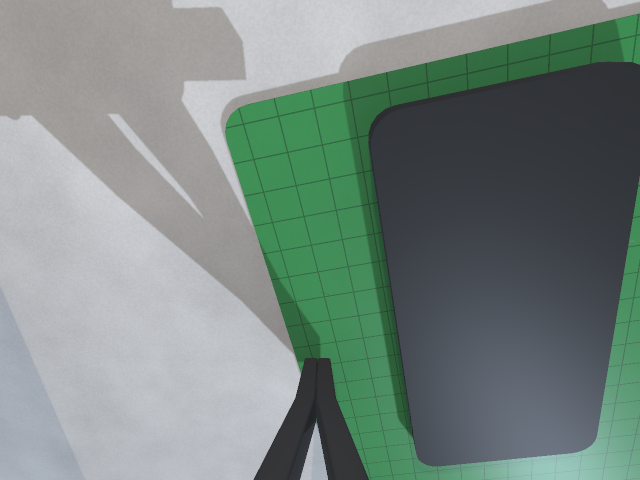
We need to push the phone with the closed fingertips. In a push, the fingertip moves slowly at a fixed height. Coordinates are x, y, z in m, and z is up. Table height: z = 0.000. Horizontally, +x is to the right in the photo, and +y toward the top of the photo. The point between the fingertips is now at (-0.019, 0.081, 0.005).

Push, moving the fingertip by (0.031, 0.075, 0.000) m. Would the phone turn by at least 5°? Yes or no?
Yes
